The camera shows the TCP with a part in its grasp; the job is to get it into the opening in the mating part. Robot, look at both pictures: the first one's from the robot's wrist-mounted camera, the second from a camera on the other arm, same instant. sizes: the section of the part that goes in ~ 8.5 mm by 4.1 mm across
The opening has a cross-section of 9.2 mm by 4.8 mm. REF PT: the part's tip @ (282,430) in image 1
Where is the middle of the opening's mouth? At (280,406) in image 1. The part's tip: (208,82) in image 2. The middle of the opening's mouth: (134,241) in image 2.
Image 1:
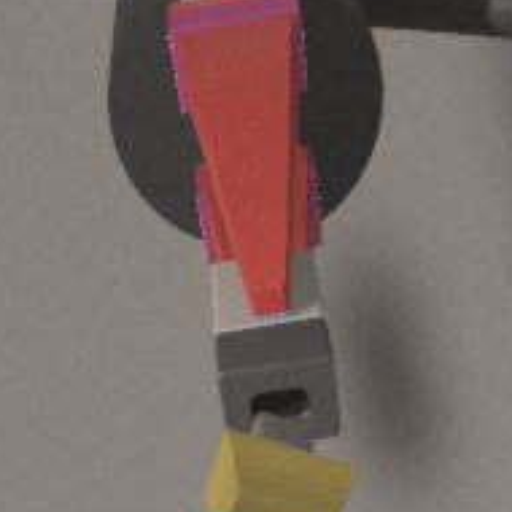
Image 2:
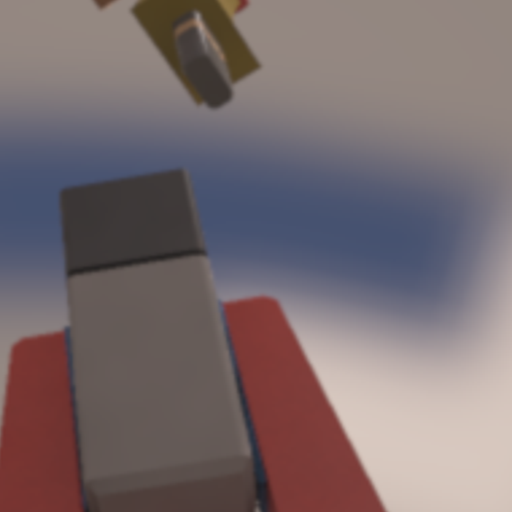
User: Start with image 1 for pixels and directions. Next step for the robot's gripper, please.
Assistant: Tilt the part's back end 5° to the right, pivoting on its tip. Twist it 25° anticlockwise, as seen from its back end. Move the part 13 mm away from the viewer. Then guide it straight in.
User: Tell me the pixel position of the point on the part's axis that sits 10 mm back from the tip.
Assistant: (281,469)
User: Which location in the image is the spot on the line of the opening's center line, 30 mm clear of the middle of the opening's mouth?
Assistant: (293,510)
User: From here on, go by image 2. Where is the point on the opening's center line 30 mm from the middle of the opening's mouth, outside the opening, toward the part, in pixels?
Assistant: (112,97)
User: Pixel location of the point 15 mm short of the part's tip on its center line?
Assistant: (195,32)
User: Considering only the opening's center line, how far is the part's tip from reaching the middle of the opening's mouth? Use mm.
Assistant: 29 mm
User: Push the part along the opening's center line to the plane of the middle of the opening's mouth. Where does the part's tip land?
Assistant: (245,222)
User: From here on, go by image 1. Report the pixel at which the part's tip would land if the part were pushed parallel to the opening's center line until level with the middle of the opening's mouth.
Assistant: (270,332)
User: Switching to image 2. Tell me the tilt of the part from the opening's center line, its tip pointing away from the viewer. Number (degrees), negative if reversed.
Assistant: -5
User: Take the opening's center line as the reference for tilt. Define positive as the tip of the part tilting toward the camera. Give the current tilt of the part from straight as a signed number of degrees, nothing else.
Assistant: 5
